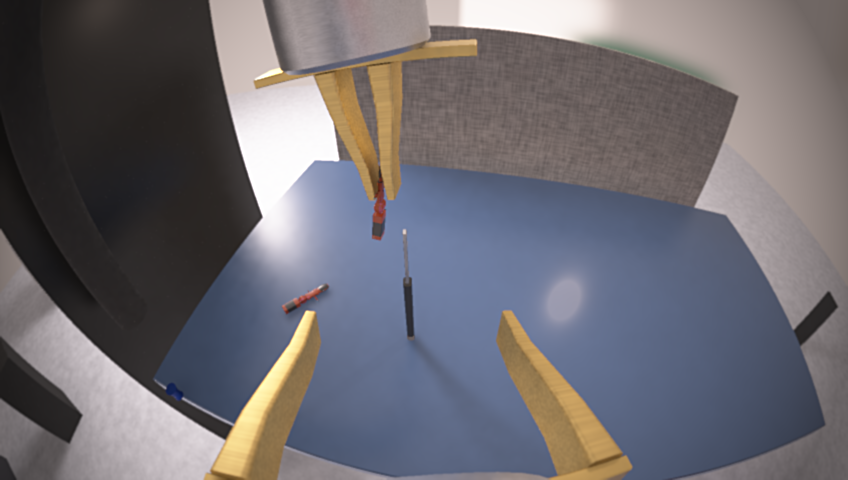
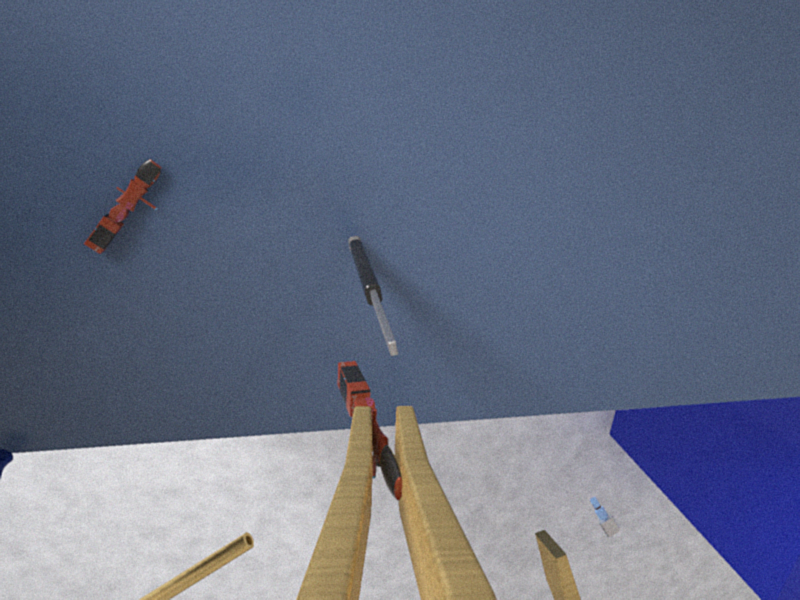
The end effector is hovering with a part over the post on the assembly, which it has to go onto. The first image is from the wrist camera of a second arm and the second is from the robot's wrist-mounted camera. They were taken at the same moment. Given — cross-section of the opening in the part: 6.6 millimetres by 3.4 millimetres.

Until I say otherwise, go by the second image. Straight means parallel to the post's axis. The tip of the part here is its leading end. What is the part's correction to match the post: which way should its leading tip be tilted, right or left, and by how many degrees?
Right, 8 degrees

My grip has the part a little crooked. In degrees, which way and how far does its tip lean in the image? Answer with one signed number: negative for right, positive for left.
8°

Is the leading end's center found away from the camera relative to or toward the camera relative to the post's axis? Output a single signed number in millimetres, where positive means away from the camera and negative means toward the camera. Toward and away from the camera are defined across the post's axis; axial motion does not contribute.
4.4

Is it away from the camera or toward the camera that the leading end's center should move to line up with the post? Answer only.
Toward

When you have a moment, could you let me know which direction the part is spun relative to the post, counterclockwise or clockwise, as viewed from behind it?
Clockwise

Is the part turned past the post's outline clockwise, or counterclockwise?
clockwise
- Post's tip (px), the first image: (404, 231)
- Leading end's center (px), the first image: (378, 235)
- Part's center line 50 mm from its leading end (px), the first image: (381, 177)
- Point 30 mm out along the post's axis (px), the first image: (402, 198)
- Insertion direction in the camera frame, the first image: [0.00, 0.75, 0.67]
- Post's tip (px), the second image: (393, 349)
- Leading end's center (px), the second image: (346, 373)
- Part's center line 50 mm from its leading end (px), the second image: (383, 454)
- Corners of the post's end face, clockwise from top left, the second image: (388, 343), (395, 341), (398, 354), (391, 356)
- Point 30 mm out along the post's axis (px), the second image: (409, 391)
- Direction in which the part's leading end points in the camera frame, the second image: [-0.32, -0.33, 0.89]
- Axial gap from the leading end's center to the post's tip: 0.9 mm
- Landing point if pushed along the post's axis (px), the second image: (346, 371)
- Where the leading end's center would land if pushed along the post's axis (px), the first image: (378, 236)

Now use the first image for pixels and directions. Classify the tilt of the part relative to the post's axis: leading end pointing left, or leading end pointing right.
Left

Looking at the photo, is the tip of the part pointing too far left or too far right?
It's pointing too far left.
